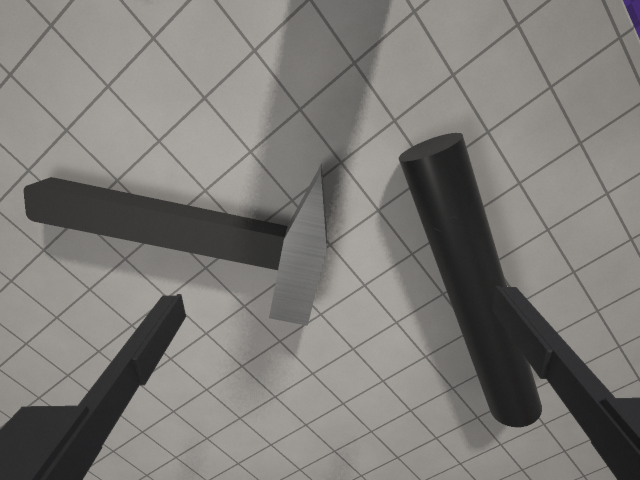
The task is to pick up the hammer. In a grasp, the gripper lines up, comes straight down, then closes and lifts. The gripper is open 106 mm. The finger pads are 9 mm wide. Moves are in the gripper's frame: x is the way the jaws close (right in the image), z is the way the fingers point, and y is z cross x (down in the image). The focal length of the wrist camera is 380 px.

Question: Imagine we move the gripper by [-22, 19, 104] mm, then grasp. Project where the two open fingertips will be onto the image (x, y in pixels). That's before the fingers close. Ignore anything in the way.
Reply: [213, 240] and [384, 235]

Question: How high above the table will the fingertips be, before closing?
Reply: 8 mm

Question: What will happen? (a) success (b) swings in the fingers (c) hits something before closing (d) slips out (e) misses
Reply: c

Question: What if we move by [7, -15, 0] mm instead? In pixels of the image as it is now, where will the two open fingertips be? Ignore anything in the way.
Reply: [197, 266] and [522, 257]

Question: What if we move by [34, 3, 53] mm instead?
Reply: [293, 247] and [520, 240]

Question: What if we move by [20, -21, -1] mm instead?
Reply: [233, 250] and [569, 240]

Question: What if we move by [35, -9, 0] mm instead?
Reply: [282, 279] and [606, 270]

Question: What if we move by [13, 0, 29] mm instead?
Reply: [239, 266] and [497, 259]

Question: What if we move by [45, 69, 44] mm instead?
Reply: [323, 369] and [530, 366]

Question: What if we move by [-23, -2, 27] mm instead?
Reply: [152, 266] and [409, 259]
